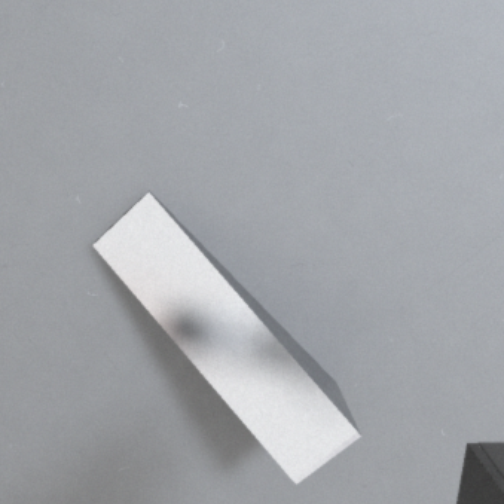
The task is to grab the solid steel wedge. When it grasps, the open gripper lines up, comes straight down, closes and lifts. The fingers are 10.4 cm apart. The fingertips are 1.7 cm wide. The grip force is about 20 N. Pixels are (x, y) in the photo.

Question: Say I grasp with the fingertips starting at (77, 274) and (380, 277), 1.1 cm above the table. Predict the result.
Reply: It slips out of the fingers as they lift.
